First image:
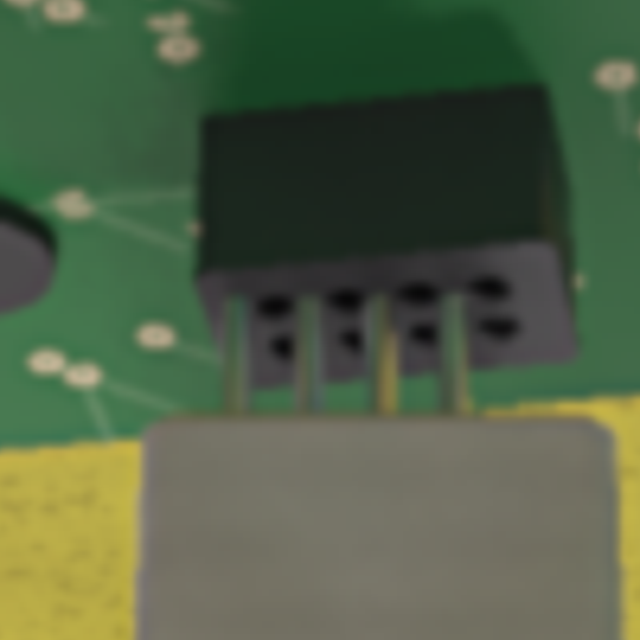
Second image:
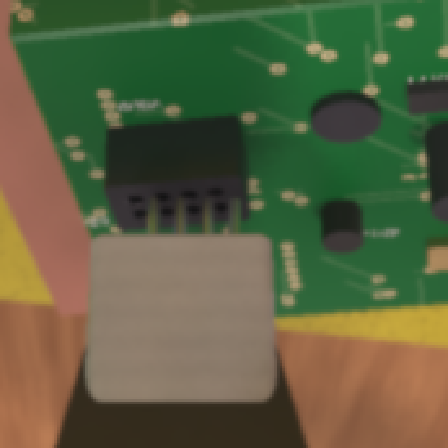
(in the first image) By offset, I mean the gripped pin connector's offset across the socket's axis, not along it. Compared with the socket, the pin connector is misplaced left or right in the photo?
Left
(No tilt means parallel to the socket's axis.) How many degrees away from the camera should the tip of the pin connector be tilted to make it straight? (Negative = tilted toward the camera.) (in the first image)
3°
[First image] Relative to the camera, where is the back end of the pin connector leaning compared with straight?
Away from the camera
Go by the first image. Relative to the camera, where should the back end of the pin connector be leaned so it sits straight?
Toward the camera
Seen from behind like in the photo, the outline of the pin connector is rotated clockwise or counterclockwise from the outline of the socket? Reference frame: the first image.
clockwise
